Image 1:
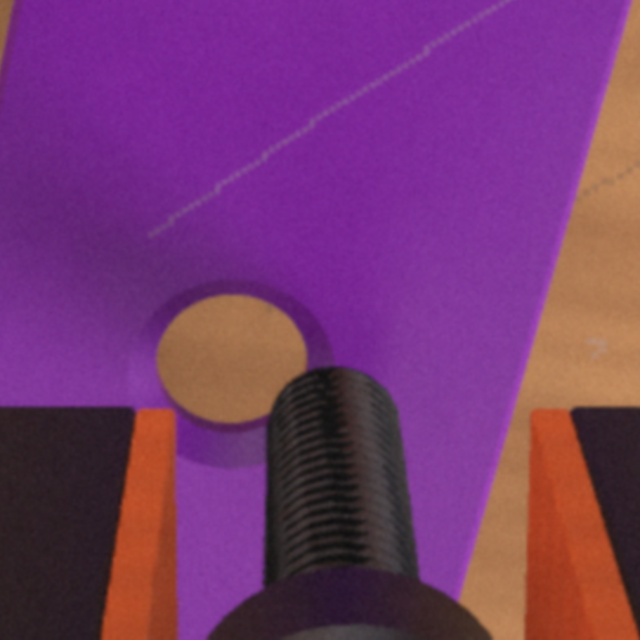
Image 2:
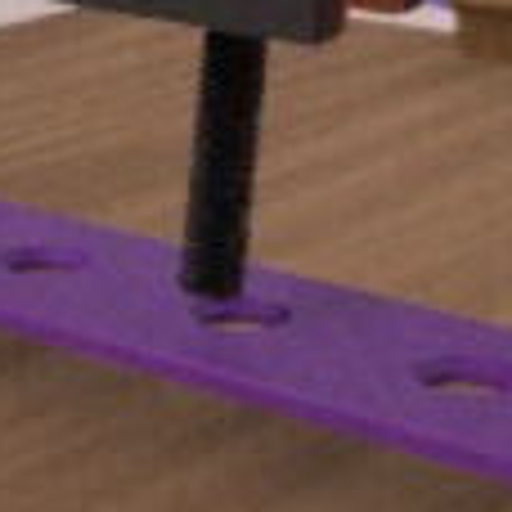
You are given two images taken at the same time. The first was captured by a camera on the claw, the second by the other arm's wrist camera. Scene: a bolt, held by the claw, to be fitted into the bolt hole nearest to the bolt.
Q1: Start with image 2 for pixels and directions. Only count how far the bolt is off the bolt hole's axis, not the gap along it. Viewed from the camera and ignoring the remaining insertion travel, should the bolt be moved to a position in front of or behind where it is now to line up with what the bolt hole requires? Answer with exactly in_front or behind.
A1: behind

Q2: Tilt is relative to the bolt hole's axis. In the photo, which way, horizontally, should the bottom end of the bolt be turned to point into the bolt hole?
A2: Right

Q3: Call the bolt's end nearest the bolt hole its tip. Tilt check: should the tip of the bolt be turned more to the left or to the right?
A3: right

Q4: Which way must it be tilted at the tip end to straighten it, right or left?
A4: right

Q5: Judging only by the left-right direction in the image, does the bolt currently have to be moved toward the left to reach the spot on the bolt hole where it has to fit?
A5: No

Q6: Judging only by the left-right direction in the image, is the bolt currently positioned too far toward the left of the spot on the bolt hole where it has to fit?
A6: Yes
